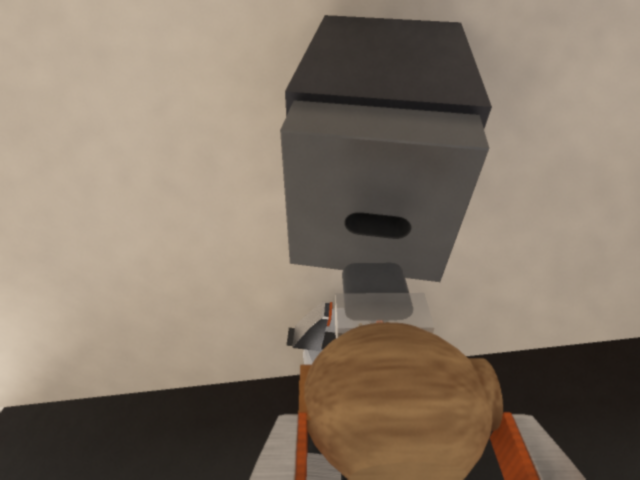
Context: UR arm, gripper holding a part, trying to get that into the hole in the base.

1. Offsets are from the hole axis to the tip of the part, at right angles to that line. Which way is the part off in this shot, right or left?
It's off to the left.

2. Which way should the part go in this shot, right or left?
It should go right.

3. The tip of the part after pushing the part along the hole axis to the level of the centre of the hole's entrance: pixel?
(374, 245)

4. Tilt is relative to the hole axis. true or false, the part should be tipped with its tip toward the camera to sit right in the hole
true

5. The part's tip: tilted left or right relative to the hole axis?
Left

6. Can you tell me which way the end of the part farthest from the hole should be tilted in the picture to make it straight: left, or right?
Left

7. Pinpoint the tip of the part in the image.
(372, 271)

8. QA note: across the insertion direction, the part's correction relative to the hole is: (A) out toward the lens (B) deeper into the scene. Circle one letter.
A

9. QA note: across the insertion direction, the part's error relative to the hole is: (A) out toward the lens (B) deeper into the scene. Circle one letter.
B

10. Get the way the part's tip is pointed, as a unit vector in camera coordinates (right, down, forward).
[-0.01, -0.63, 0.78]

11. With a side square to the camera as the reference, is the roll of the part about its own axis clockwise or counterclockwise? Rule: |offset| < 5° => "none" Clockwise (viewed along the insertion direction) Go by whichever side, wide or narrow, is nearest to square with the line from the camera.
Clockwise

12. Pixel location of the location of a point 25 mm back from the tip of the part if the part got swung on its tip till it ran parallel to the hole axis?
(368, 321)

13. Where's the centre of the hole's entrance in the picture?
(377, 225)
